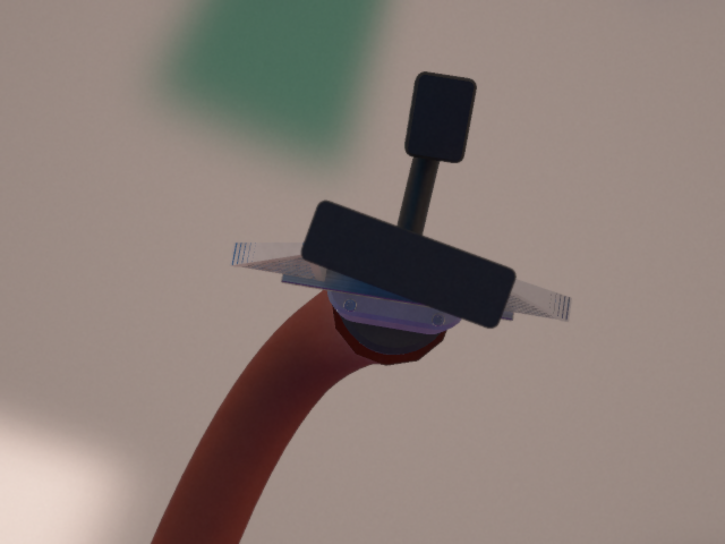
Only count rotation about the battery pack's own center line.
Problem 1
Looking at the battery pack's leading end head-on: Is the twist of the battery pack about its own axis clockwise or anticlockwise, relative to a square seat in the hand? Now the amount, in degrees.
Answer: 11° clockwise
